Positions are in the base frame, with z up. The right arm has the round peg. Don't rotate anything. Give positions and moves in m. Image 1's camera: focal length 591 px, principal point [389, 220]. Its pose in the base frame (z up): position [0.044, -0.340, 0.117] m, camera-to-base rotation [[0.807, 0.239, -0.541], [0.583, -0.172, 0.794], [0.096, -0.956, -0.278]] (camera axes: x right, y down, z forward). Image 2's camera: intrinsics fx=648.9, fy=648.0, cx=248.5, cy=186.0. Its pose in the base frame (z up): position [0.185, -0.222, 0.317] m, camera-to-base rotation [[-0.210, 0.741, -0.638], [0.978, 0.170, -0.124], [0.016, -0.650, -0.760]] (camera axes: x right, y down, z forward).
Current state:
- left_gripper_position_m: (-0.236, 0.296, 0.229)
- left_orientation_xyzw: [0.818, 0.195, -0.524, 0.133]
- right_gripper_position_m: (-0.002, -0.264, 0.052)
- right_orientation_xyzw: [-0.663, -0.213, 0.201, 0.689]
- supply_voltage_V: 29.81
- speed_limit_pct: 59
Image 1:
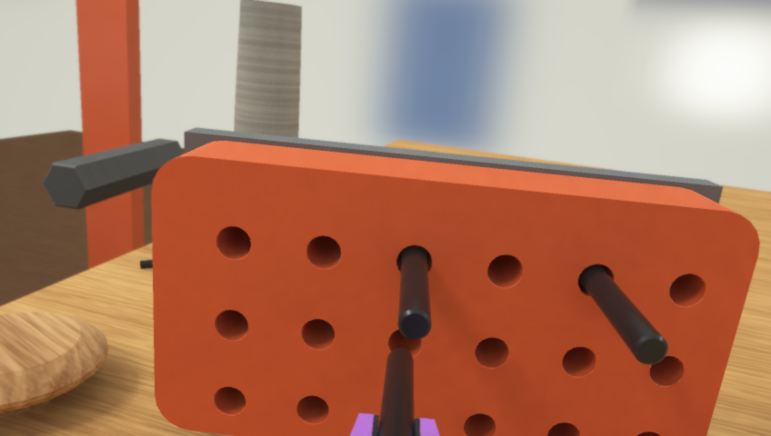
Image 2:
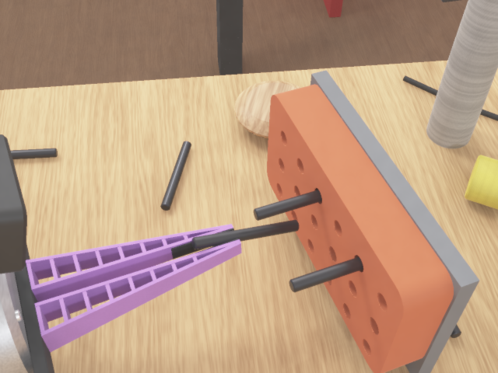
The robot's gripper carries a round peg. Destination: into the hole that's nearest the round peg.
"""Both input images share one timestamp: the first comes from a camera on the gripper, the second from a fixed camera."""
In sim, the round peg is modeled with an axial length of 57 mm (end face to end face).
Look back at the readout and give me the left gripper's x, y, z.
(-0.236, 0.296, 0.229)
